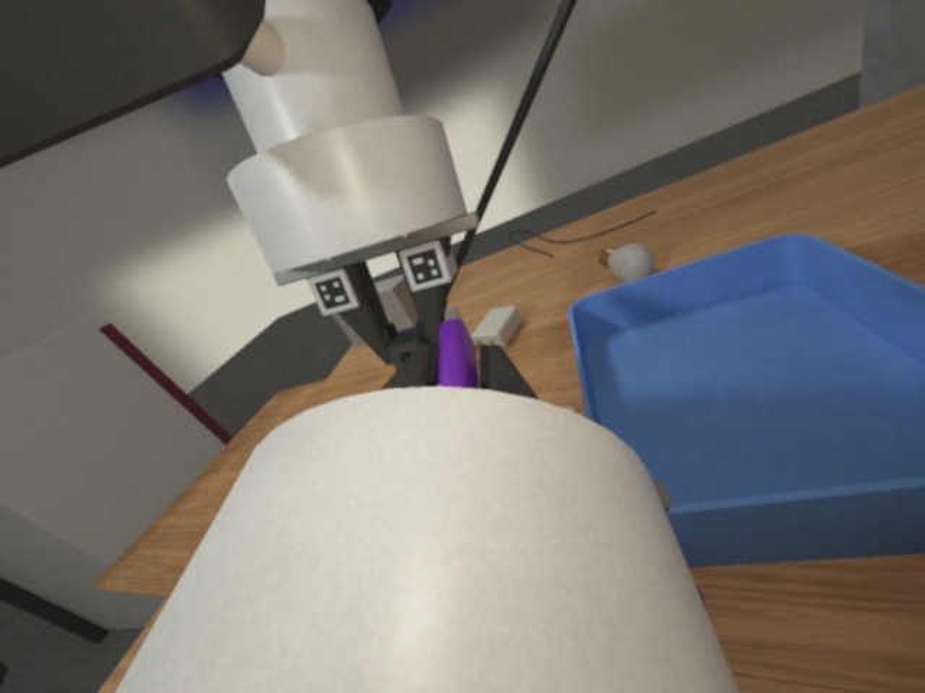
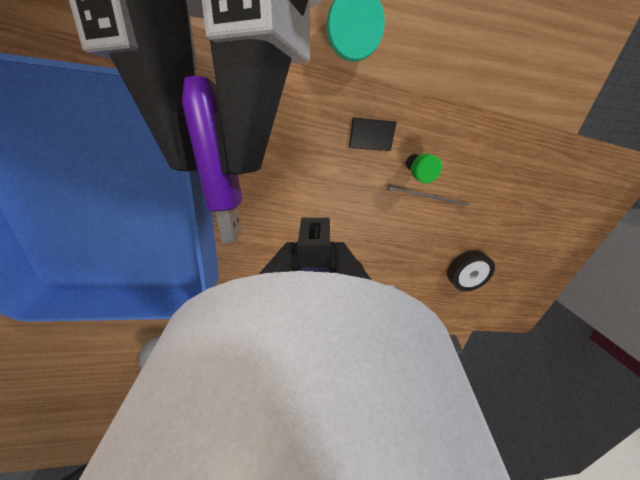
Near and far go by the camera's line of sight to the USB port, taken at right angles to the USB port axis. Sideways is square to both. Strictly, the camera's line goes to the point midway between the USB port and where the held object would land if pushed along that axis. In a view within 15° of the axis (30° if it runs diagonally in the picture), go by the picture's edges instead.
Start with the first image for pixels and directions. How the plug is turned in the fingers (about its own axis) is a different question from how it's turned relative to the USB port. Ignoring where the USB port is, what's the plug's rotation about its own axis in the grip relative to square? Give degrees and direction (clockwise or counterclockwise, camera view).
23° counterclockwise

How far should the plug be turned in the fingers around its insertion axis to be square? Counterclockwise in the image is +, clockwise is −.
-23°

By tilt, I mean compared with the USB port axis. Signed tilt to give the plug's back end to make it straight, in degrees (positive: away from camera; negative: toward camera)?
-10°

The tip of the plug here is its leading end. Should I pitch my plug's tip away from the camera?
Yes.

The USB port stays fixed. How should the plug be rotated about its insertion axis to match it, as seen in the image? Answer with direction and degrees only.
clockwise 6 degrees

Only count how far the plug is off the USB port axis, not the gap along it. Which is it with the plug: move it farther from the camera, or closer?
Move it farther from the camera, 33.2 mm.

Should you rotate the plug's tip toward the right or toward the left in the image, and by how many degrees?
Toward the right, 14°

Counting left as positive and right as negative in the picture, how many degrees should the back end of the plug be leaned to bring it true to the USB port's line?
14°

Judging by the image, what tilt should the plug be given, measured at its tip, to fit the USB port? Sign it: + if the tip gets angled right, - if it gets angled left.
14°

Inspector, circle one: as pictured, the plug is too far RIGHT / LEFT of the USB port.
Right

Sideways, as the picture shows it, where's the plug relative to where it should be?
Too far right

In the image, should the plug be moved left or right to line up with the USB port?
Left
